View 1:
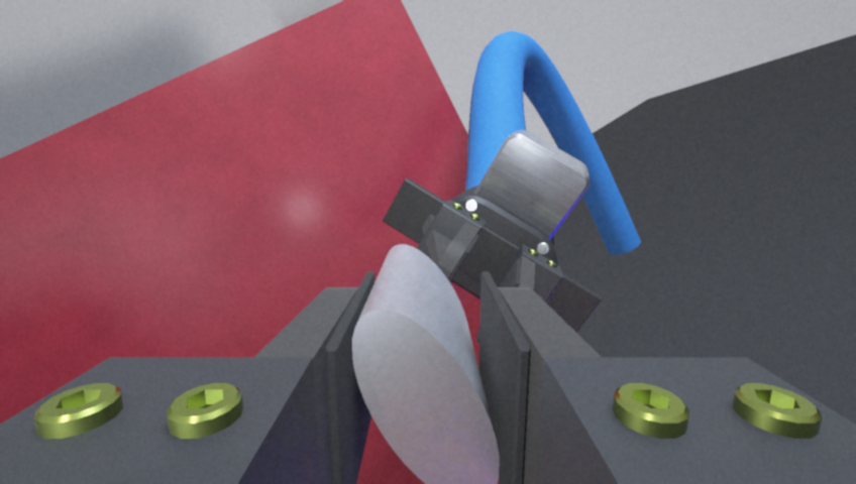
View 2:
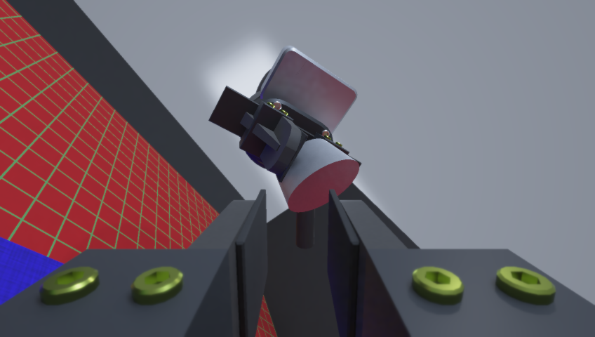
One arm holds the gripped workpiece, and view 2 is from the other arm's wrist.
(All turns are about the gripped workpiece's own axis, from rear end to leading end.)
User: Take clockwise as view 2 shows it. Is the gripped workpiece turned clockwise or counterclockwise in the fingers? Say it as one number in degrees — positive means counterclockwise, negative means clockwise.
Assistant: -29
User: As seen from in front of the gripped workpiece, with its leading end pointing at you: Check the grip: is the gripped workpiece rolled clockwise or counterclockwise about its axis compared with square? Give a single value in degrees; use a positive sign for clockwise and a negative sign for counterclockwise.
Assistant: 29
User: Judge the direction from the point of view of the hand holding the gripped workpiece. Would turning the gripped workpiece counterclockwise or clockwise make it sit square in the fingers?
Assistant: clockwise
